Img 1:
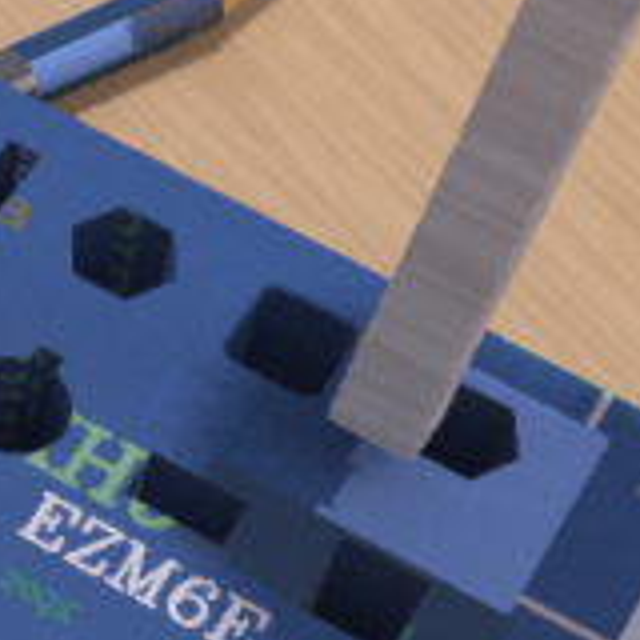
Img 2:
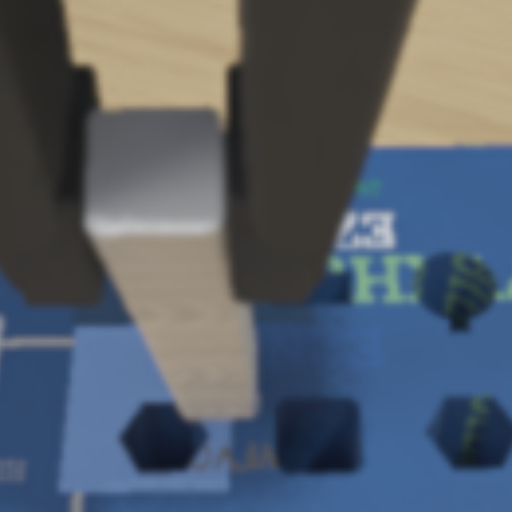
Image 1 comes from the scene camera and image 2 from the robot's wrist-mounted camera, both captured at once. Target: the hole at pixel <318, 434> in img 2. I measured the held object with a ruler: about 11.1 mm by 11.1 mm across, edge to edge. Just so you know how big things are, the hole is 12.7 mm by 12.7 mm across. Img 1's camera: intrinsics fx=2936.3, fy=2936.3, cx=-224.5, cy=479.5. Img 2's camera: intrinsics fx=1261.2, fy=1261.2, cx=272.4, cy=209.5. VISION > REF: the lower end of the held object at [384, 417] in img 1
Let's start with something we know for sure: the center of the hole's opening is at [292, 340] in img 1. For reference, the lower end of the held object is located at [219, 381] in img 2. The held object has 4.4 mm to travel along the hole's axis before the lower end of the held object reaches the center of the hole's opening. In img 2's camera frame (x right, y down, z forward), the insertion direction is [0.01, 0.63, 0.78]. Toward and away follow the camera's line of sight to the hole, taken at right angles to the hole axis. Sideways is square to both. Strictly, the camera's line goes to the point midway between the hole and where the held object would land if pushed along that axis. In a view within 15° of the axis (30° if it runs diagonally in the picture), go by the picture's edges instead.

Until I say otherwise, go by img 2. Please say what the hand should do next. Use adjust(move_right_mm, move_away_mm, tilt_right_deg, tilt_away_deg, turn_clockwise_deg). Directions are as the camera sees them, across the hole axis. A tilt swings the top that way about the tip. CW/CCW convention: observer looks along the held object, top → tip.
adjust(14.5, -7.0, 1, 20, 0)
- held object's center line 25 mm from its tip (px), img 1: [466, 248]
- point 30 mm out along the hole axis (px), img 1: [343, 187]
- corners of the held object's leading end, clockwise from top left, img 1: [358, 372], [442, 417], [411, 463], [324, 416]
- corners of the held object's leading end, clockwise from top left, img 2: [182, 345], [256, 344], [257, 417], [182, 419]
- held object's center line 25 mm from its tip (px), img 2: [208, 344]
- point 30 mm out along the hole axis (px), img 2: [321, 321]
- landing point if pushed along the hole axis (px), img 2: [221, 396]
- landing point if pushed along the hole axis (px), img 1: [376, 437]
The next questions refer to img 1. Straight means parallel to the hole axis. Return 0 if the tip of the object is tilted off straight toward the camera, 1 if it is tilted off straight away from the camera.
0
